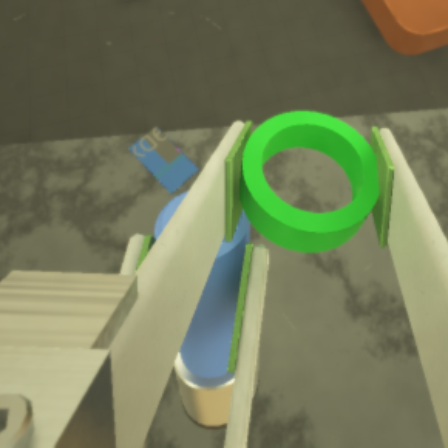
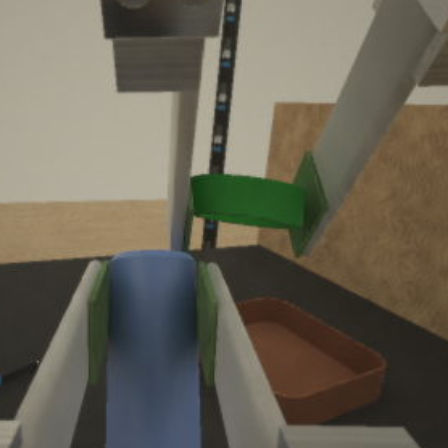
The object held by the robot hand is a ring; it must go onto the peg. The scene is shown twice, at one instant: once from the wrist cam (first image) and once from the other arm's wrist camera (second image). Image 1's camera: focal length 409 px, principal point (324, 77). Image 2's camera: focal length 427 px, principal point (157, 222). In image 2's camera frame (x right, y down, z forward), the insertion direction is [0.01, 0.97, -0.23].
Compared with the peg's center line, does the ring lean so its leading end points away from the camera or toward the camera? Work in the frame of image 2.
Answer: away
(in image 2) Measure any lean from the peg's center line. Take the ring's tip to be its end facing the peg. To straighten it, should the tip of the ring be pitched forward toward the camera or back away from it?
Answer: The tip should be pitched forward toward the camera.
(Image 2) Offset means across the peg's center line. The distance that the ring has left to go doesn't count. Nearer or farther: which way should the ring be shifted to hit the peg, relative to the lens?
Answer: Nearer
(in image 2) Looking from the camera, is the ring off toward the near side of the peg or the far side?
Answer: Far side
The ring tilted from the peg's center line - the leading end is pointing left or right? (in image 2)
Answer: left
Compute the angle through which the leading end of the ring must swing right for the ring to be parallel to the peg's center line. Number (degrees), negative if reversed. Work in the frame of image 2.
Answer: 10
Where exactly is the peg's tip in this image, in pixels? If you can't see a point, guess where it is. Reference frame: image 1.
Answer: (202, 216)
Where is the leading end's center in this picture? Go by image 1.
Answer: (305, 187)
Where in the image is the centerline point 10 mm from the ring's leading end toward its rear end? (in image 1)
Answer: (313, 164)
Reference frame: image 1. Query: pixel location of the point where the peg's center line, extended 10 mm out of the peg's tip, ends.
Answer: (199, 189)
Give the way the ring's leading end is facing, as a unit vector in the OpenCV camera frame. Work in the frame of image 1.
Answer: [-0.23, 0.71, 0.66]
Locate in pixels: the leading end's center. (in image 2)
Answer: (241, 220)
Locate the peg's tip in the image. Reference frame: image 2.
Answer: (152, 256)
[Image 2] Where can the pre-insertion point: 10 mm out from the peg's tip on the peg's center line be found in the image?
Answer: (152, 220)
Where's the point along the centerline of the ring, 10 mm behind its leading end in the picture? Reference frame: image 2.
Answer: (246, 186)
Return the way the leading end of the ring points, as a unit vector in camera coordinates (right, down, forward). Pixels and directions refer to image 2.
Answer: [-0.15, 0.99, -0.05]
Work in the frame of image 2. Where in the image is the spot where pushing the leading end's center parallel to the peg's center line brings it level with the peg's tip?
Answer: (243, 256)
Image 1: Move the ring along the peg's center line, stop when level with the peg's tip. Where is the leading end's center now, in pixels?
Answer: (302, 215)
